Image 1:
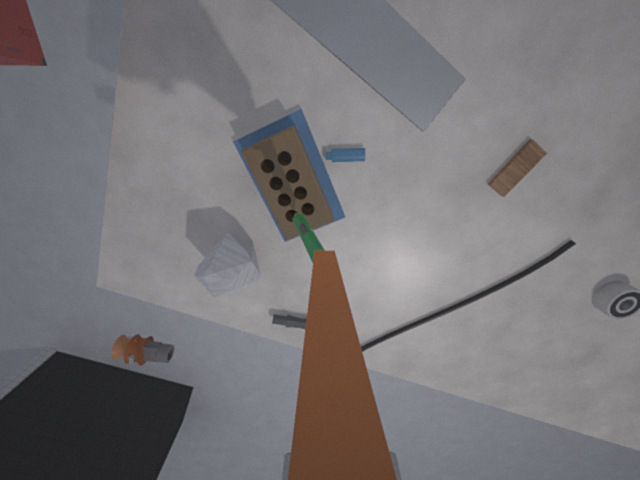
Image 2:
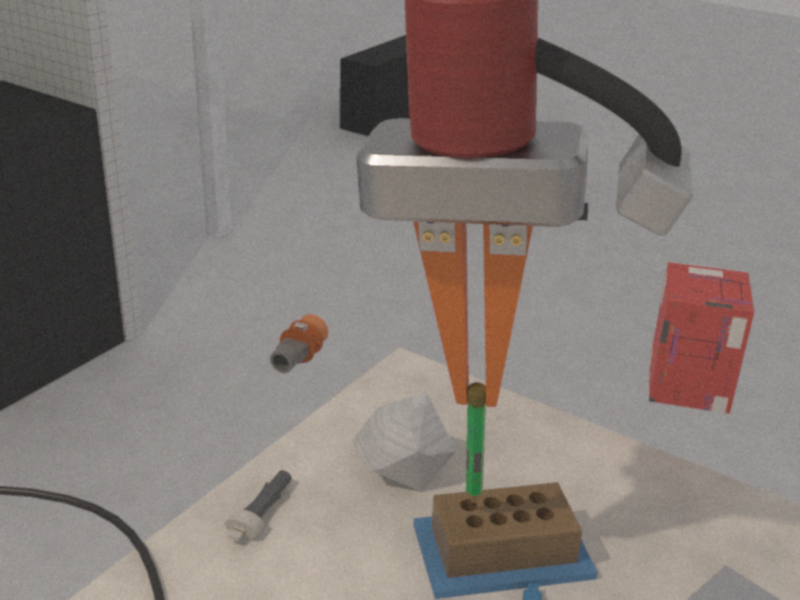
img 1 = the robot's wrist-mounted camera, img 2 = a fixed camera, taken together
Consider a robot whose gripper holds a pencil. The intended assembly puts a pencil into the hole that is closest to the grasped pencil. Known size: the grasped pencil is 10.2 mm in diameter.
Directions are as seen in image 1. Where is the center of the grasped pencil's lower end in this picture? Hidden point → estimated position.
[295, 213]

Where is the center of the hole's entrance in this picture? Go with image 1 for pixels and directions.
[291, 215]

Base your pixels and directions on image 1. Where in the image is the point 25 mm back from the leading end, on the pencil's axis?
[301, 224]

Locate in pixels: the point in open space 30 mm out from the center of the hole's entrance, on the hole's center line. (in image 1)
[288, 228]

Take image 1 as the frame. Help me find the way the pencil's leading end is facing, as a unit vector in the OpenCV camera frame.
[-0.23, -0.39, 0.89]

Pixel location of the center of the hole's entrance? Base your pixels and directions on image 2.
[468, 505]

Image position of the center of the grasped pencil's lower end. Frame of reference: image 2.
[473, 505]

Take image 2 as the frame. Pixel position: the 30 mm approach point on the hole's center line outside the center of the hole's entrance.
[472, 465]

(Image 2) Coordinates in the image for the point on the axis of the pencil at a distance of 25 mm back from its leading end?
[474, 478]

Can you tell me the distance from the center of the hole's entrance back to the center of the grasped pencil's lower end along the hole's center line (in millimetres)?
4

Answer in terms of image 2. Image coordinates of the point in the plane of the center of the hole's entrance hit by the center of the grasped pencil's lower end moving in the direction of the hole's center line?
[473, 510]

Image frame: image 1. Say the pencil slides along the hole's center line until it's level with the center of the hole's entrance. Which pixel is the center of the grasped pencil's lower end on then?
[296, 212]

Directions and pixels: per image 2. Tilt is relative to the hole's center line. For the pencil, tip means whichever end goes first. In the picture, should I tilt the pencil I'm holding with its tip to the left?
Yes

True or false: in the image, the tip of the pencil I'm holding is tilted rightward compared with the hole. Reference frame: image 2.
True

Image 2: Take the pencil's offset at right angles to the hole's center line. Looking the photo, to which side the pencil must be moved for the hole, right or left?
Left

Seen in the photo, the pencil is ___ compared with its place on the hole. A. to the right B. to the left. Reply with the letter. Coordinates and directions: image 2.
A

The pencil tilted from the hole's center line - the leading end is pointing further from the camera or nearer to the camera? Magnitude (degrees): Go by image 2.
13 degrees further

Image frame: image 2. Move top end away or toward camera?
away

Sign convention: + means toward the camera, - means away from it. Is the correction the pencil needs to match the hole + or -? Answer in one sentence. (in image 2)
The correction is -.

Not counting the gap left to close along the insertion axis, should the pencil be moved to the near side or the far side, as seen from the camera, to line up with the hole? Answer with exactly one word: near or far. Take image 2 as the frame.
far

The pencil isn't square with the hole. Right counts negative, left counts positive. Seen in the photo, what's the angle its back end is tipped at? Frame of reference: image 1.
-13°

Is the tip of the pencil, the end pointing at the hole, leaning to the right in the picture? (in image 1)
No

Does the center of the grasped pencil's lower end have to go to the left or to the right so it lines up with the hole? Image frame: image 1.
left

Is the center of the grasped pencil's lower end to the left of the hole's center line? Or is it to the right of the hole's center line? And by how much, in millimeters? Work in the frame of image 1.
2 mm right
